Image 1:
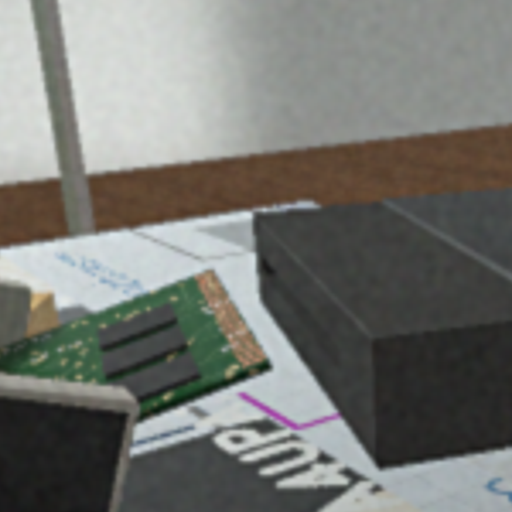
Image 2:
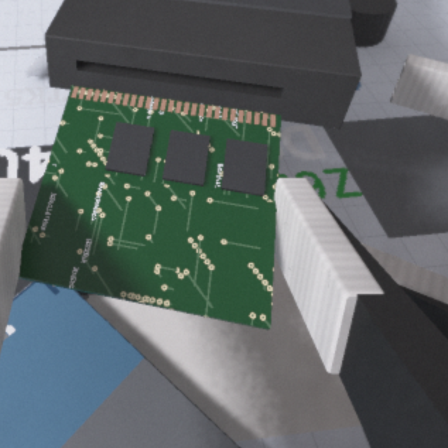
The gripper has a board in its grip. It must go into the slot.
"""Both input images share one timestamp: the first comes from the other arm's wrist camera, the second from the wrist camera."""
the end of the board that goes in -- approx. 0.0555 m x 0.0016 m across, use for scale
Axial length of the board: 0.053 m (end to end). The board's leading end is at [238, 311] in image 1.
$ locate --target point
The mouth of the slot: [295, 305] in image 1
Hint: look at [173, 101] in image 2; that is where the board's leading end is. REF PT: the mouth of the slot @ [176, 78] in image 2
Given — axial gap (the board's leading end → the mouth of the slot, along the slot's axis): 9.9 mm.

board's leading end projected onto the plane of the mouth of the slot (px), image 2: [177, 78]
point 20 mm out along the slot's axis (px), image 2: [165, 127]
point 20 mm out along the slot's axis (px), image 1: [177, 318]

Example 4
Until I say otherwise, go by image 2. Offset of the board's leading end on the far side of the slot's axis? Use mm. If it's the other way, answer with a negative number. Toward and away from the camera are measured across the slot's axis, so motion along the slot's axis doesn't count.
-0.2
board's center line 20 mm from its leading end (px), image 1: [125, 355]
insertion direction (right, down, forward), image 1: [0.94, -0.15, 0.29]
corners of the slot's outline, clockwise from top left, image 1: [262, 256], [338, 347], [339, 371], [264, 274]
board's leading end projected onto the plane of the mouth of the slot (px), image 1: [296, 305]
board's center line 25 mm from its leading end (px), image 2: [157, 185]

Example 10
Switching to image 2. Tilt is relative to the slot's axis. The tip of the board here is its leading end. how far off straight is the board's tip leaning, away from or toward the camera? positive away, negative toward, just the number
-15°

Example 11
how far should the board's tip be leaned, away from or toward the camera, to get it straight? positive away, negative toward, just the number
+15°
